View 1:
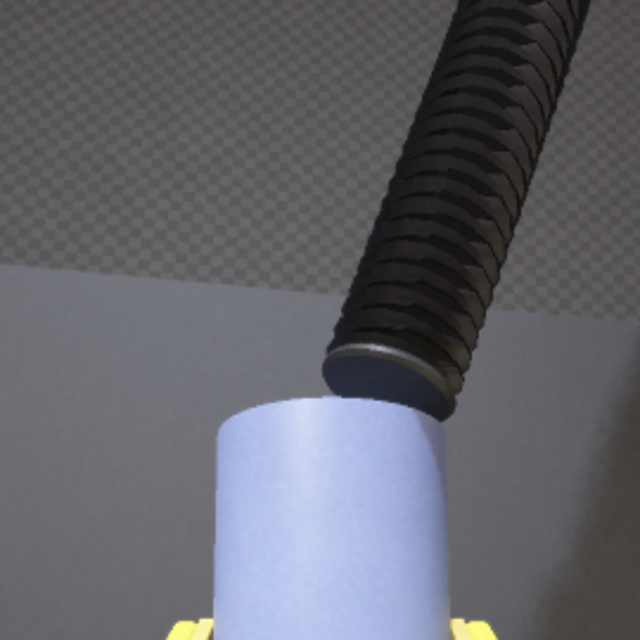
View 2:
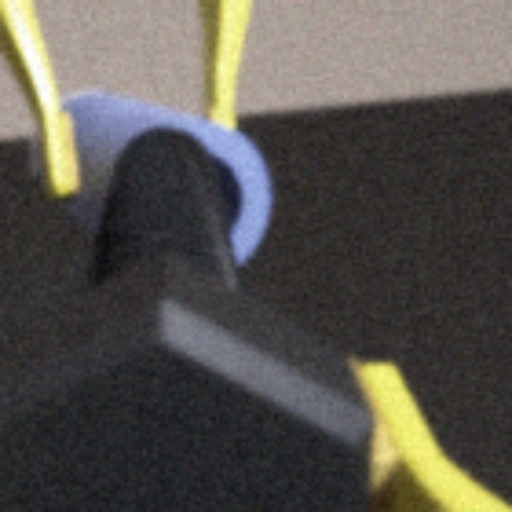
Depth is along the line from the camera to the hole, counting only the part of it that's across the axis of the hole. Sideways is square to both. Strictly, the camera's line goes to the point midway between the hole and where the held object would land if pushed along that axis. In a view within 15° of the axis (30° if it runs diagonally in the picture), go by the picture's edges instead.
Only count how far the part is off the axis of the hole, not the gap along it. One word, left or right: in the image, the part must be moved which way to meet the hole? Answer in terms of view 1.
left
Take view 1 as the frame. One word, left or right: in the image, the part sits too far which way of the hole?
right
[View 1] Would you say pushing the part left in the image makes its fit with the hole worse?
No
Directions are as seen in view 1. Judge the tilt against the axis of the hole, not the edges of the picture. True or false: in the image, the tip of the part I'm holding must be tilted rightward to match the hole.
True
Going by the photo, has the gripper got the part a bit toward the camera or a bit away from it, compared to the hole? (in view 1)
A bit toward the camera, 7 mm.
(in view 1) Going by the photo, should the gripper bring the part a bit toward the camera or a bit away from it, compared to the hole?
A bit away from the camera, 7 mm.
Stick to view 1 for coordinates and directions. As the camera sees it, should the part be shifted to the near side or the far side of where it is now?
the far side
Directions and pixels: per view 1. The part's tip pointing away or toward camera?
toward
